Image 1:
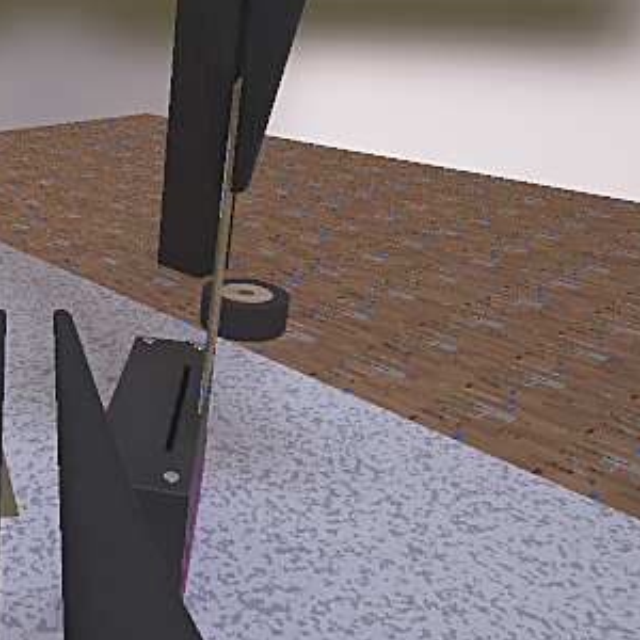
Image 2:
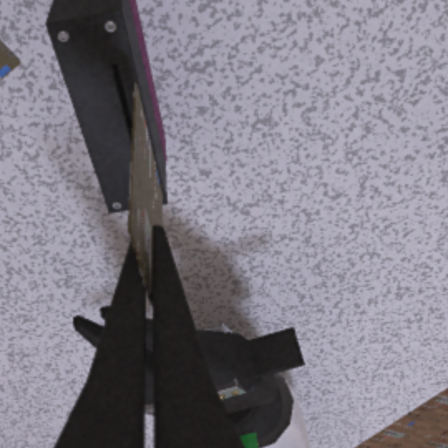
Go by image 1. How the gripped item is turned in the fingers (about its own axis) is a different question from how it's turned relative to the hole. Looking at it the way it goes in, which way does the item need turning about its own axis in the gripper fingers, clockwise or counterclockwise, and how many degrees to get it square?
11° clockwise

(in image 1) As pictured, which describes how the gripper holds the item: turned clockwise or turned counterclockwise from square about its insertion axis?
It's held turned counterclockwise from square.

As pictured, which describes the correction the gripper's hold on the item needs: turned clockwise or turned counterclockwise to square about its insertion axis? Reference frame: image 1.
It needs to be turned clockwise.

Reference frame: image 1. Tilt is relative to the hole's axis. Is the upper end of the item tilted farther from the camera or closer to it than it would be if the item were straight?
farther

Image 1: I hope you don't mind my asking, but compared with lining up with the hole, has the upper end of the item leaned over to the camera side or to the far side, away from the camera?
Far side

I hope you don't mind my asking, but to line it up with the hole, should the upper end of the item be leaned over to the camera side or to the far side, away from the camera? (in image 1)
Camera side

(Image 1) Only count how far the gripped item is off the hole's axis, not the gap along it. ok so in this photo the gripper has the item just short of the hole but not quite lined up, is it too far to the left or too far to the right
too far to the right

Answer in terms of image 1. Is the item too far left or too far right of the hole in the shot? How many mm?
Right, 8.0 mm

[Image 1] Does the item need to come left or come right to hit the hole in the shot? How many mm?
Left, 8.0 mm

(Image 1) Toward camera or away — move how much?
2.5 mm away from the camera.

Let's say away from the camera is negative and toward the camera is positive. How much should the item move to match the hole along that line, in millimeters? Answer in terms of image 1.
-2.5 mm
